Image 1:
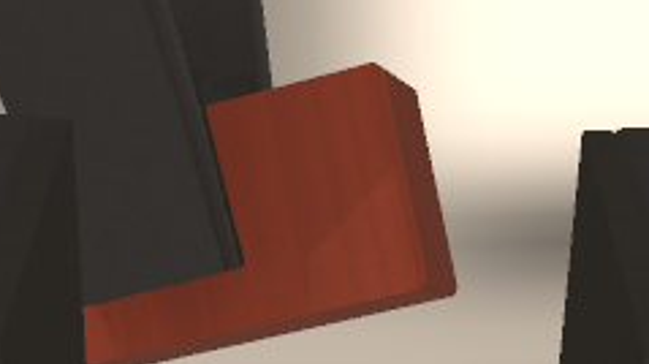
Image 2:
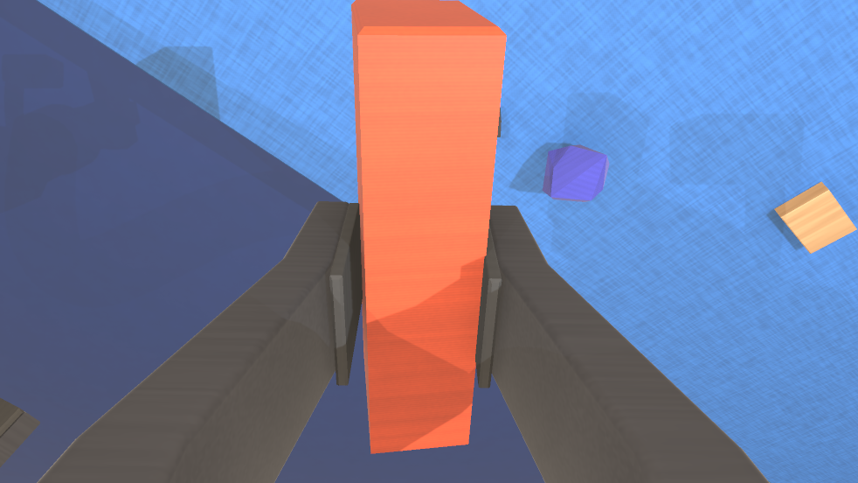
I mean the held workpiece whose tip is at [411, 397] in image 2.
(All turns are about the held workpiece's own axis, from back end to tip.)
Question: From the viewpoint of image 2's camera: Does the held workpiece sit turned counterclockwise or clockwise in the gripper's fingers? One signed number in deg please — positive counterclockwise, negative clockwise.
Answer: 8

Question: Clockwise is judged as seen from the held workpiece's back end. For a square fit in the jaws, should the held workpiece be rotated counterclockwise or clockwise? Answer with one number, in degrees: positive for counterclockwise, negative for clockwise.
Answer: -8

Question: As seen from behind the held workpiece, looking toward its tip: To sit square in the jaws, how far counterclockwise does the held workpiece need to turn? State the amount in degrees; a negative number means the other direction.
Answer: -8
